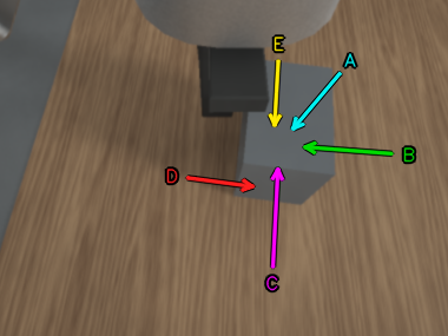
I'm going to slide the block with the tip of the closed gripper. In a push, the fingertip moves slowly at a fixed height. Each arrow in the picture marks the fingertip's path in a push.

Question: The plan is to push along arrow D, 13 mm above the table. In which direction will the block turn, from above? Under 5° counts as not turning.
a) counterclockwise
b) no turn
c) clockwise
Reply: a
